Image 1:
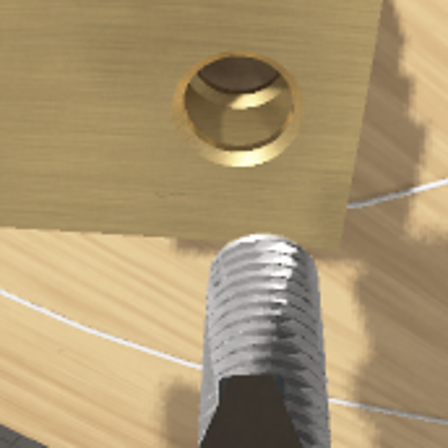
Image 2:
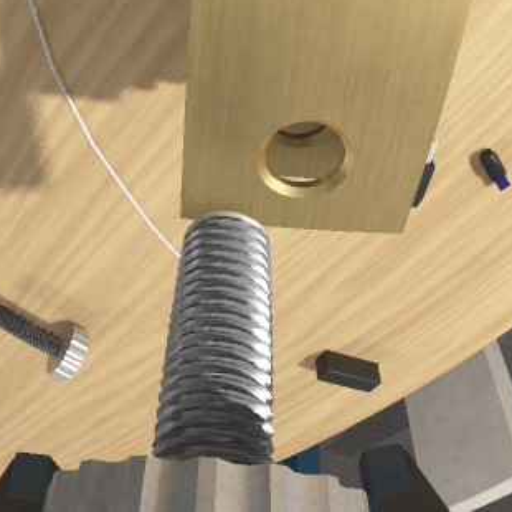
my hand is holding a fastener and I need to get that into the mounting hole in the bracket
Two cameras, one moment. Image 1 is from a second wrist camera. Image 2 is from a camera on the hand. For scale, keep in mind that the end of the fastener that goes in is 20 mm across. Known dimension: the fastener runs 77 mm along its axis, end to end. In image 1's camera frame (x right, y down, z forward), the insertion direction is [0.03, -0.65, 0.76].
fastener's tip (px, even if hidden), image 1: [262, 274]
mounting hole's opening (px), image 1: [238, 110]
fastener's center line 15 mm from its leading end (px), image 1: [263, 332]
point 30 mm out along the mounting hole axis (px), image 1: [236, 199]
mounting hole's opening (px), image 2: [305, 160]
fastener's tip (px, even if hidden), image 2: [227, 241]
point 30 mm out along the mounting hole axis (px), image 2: [314, 241]
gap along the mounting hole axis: 26.0 mm
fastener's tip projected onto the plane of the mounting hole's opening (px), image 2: [231, 172]
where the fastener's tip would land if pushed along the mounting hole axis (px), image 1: [261, 192]
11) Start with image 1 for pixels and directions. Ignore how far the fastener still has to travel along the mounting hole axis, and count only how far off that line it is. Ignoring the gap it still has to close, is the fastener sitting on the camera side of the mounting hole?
No
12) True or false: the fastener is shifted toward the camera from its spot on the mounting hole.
False
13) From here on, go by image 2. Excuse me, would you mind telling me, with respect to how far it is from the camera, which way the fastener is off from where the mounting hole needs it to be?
Too far from the camera
